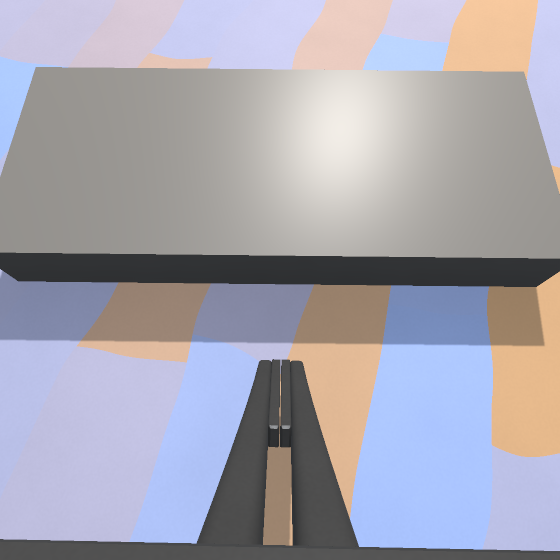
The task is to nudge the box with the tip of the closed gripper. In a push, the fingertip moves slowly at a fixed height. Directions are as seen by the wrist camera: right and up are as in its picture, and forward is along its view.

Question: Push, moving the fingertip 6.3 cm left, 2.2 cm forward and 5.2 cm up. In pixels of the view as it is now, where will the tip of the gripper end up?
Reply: (92, 198)

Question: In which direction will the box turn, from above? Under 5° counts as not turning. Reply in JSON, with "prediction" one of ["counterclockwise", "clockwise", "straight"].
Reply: {"prediction": "clockwise"}
